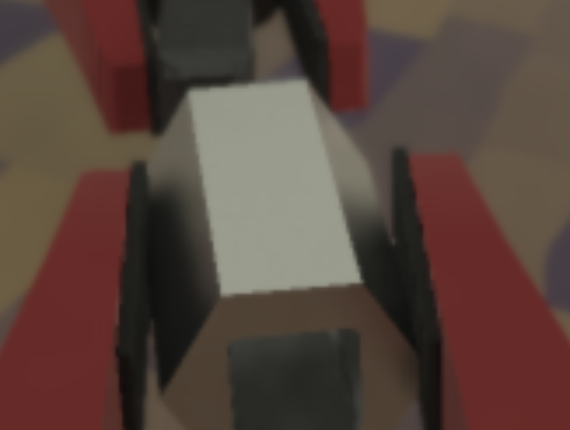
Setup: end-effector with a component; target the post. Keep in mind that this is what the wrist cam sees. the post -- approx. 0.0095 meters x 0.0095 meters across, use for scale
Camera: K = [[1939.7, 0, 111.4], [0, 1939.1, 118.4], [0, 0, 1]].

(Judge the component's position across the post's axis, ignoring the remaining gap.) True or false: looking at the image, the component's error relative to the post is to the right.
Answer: True
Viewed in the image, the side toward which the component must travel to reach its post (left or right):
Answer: Left
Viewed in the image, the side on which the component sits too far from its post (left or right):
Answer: Right
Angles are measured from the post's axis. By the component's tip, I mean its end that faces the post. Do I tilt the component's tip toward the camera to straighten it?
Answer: No.
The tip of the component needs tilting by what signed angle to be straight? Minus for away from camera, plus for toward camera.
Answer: -3°
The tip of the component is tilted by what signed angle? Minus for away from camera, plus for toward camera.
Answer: +3°
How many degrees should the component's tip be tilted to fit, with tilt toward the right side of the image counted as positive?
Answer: 5°
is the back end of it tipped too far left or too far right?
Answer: right
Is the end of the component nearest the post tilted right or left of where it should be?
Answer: left
